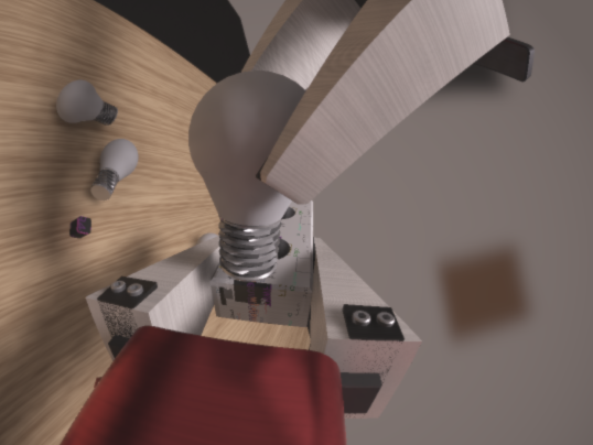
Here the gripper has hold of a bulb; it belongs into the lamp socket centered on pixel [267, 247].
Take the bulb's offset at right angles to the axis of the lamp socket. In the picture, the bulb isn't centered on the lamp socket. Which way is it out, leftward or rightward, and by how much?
Leftward, 10 mm
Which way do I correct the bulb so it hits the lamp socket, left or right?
right
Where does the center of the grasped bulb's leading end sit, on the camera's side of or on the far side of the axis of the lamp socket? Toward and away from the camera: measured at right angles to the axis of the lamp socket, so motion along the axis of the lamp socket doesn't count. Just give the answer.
Camera's side
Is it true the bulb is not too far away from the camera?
Yes
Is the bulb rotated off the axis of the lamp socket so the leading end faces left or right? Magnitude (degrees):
Left, 3°
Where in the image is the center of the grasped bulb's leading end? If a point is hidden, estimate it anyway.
[248, 265]
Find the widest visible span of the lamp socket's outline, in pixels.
46 px
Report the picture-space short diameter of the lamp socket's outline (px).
25 px
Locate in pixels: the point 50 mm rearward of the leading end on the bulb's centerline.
[254, 151]
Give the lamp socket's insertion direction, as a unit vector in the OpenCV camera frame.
[-0.07, 0.82, 0.57]
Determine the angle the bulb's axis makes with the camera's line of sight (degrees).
55°
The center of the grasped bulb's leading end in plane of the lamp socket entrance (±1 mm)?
No
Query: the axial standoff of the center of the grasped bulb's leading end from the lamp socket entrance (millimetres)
12 mm
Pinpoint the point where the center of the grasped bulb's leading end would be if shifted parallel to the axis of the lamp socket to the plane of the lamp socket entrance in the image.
[248, 285]
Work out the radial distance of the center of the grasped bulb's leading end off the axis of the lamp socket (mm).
34 mm
